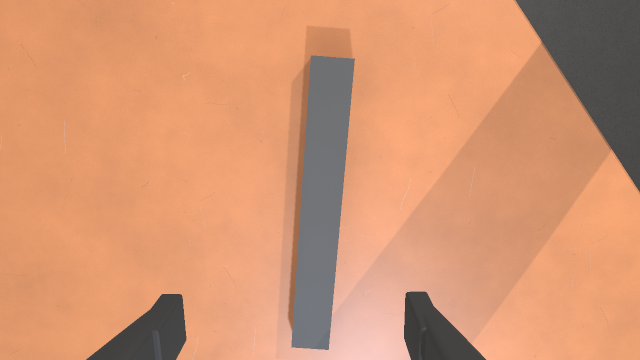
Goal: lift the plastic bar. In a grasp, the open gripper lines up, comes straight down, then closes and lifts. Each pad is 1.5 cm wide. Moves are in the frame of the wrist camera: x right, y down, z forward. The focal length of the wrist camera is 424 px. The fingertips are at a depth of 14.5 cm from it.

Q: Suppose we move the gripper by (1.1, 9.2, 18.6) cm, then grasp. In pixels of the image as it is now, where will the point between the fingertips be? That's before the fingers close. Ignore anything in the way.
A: (323, 357)

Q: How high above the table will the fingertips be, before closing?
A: 0.5 cm

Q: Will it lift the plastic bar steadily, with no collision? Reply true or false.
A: false
